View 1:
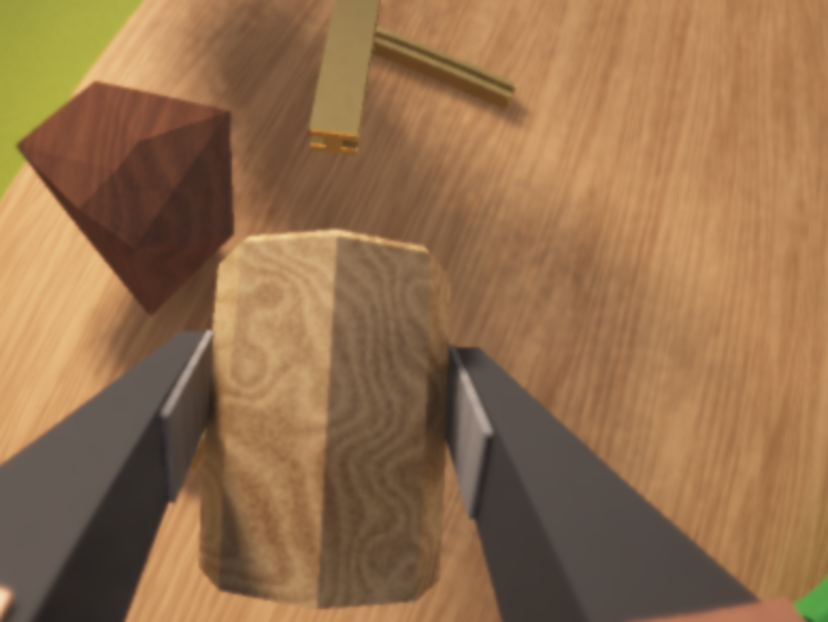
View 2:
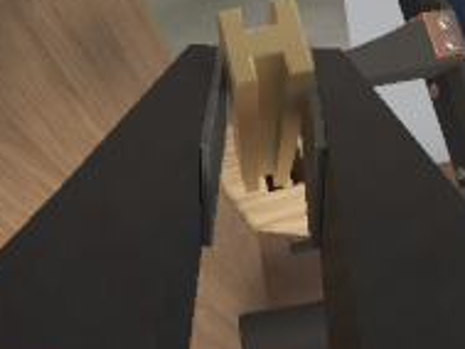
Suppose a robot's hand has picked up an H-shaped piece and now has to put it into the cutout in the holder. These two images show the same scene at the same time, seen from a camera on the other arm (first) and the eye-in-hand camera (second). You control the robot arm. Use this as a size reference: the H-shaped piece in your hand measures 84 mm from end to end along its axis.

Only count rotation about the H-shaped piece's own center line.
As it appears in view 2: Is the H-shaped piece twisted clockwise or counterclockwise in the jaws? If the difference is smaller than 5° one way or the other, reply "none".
Counterclockwise
